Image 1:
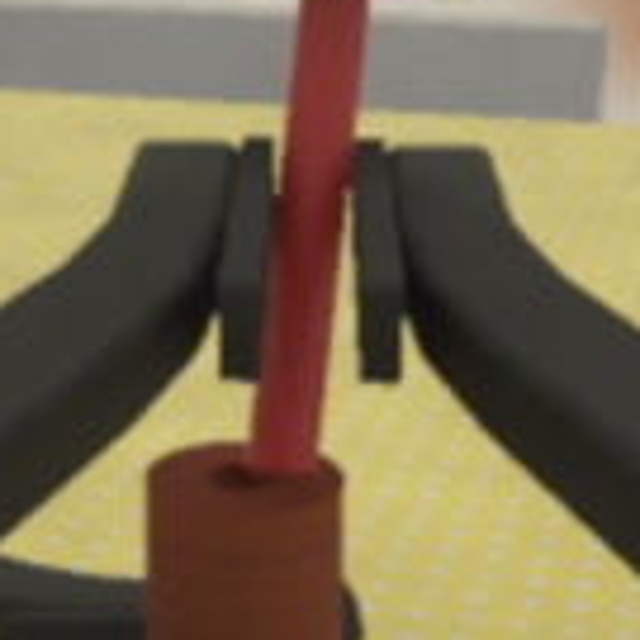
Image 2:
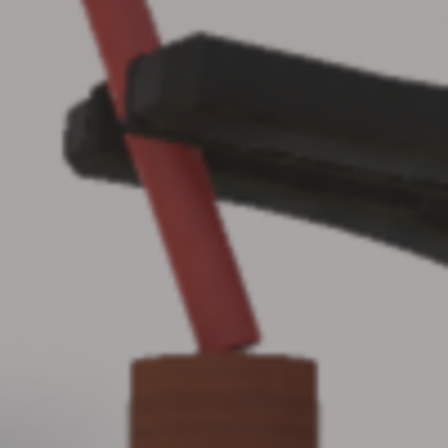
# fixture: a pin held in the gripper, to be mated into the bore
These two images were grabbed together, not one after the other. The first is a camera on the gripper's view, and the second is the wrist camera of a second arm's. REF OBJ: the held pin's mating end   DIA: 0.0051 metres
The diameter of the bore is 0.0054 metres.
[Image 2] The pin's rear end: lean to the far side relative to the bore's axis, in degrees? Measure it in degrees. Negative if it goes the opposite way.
-3

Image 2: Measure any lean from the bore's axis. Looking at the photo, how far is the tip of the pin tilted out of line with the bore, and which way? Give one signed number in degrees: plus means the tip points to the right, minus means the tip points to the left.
19°

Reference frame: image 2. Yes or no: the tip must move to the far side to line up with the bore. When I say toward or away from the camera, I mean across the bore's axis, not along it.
No

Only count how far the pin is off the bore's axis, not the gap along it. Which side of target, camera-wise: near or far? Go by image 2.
Far.

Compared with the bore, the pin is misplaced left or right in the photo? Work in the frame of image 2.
Right

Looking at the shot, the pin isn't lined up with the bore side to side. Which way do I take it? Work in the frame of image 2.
Left
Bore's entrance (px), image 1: (244, 475)
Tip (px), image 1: (280, 472)
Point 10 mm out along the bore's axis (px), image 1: (245, 342)
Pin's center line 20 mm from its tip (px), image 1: (313, 188)
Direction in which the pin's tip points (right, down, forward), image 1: [-0.11, 0.98, -0.17]
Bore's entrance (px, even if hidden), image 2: (224, 363)
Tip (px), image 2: (233, 353)
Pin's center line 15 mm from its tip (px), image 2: (172, 171)
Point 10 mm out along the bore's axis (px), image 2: (224, 232)
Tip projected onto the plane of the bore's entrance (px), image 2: (233, 367)
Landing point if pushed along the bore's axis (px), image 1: (280, 487)

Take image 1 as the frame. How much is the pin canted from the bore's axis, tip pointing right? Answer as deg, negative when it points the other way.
-6

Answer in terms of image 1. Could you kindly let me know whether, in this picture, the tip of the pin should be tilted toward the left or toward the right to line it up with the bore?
The tip should be tilted toward the right.
